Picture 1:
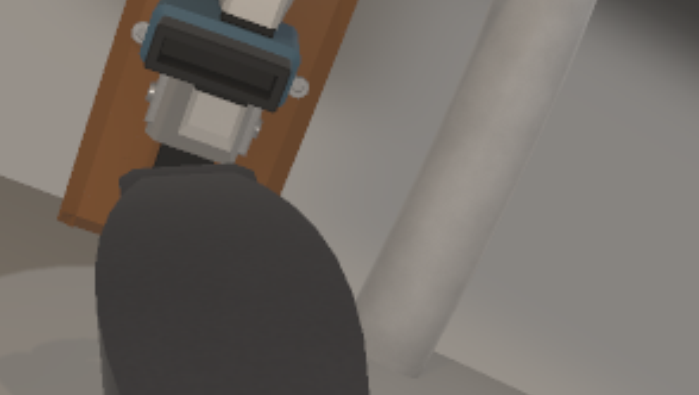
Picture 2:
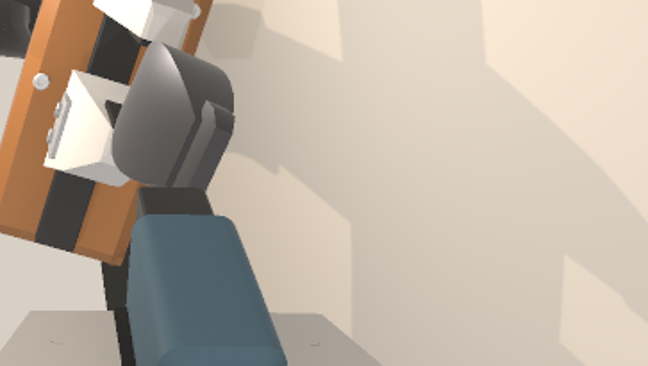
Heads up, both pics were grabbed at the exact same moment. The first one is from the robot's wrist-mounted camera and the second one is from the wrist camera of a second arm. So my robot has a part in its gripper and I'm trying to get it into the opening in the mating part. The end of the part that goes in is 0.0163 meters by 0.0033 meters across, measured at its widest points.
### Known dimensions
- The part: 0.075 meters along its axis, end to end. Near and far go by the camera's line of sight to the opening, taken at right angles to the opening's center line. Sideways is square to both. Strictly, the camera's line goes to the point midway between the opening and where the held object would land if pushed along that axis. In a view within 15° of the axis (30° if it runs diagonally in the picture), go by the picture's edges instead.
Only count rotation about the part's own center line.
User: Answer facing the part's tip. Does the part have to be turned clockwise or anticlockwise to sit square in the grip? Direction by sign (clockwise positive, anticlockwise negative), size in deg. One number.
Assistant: -5
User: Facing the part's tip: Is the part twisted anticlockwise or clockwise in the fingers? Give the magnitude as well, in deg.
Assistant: Clockwise, 5 degrees
